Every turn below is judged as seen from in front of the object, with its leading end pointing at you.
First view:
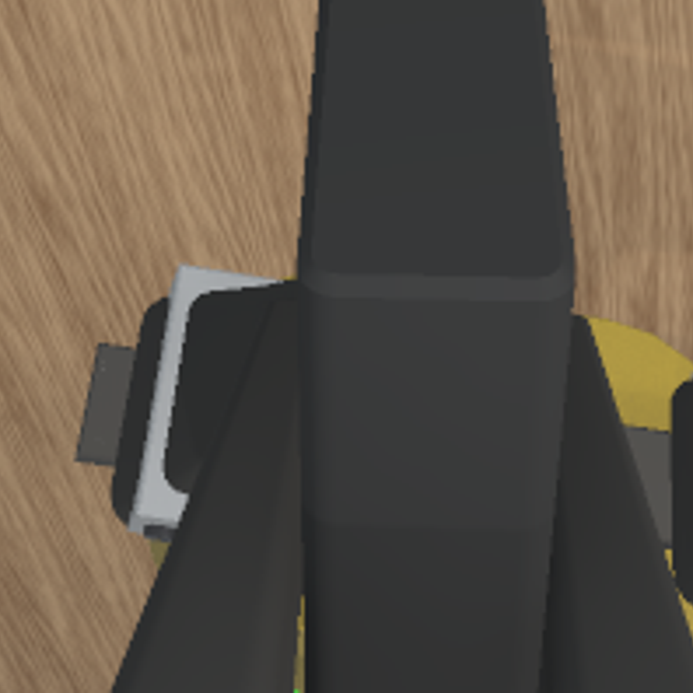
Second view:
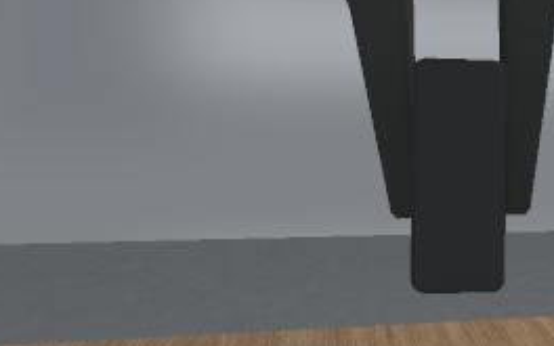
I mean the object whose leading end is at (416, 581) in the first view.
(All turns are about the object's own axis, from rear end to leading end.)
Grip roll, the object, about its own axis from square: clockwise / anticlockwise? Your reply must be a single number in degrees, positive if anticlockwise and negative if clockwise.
-2.0
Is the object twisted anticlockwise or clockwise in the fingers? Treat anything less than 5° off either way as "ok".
ok
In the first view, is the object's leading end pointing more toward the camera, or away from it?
Away
